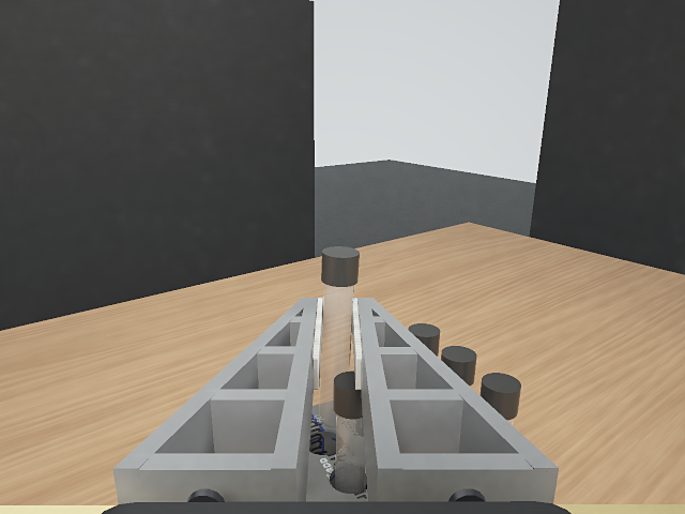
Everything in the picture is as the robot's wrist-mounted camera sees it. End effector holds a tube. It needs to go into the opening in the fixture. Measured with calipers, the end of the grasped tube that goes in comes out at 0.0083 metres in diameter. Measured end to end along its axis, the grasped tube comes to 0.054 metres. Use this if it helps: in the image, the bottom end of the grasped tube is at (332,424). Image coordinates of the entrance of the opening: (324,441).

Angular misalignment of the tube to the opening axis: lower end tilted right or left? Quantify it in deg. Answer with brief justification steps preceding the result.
Lower end at (332,424)
50 mm back along its center line: (340,265)
If it were straight, that would be at (334,264)
The difference has a component of 6.0 px right
At about 3.74 px/mm, that's 6.0 / 3.74 = 1.6 mm
Its upper end leans asin(1.6 / 50) = 2° that way, so its lower end points left
=> Left, 2°

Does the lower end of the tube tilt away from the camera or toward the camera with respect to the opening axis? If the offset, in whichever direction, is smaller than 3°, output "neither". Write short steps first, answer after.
Lower end at (332,424)
50 mm back along its center line: (340,265)
If it were straight, that would be at (334,264)
The difference has a component of 0.3 px toward the camera
At about 1.2 px/mm, that's 0.3 / 1.2 = 0.2 mm
Its upper end leans asin(0.2 / 50) = 0° that way
=> neither

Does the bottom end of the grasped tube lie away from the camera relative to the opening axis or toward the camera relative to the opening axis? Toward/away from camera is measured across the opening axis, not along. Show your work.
Lower end at (332,424), opening at (324,441)
Gap along the axis ≈ 6.8 mm
Pushed straight in, it lands at (332,444)
Its miss has a component of 2.6 px toward the camera
Scale that way ≈ 2.11 px/mm
Offset = 2.6 / 2.11 = 1.2 mm
=> Toward
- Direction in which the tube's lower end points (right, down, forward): [-0.05, 0.95, 0.32]
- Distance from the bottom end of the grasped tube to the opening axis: 2.7 mm
